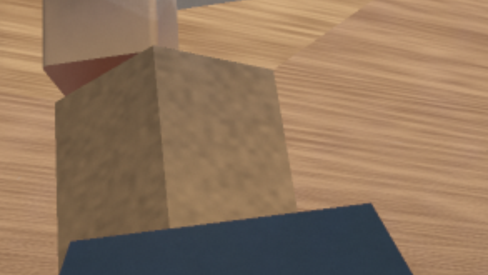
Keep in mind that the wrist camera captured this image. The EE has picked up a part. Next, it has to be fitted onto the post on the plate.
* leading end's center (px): [170, 121]
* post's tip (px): [113, 81]
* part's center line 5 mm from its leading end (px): [175, 172]
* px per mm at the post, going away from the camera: 4.9
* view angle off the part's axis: 53°
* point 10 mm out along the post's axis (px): [117, 198]
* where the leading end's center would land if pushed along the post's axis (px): [168, 74]
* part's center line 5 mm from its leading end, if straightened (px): [173, 180]
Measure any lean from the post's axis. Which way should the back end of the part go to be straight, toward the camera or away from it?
Away from the camera, by 16°.
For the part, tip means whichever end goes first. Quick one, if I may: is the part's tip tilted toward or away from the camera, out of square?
Away
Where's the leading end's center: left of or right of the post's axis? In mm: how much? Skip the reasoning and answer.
right, 4.4 mm
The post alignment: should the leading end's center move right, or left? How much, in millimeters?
left, 4.4 mm
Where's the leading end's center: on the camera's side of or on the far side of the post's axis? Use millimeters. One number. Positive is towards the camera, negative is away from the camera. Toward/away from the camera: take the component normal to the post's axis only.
+0.9
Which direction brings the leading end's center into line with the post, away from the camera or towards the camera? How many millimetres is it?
away, 0.9 mm
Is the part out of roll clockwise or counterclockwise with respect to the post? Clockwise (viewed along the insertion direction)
clockwise
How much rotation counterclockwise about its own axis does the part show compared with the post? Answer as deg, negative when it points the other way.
-6
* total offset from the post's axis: 4.5 mm
